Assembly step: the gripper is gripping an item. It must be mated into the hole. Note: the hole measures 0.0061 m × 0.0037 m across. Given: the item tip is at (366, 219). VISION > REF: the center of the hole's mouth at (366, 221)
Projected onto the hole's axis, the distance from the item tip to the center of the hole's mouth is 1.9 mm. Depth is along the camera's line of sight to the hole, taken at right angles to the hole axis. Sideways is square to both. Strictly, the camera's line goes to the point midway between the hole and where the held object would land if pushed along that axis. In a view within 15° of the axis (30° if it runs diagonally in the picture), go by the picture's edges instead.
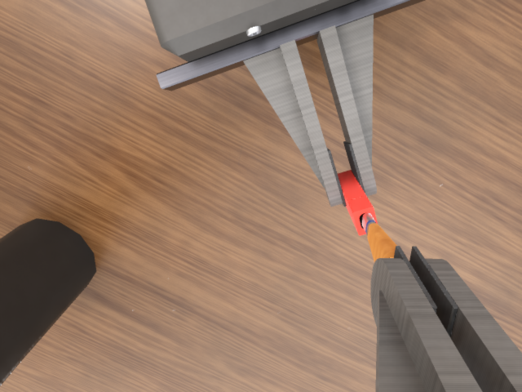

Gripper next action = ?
Turn the item 19 degrees counterclockwise, as seen from its tail end. Move the item 2 mm to the far side. Then push it straight in.
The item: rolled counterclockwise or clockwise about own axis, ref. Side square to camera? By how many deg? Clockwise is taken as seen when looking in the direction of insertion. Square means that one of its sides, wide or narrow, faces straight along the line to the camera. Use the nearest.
clockwise, 30 degrees
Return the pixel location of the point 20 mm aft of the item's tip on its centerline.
(383, 252)
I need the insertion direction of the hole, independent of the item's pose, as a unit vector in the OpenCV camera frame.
[0.01, -0.40, 0.92]
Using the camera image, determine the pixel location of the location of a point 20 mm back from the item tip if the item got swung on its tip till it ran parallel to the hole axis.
(383, 252)
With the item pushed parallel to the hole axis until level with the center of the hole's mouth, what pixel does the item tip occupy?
(365, 217)
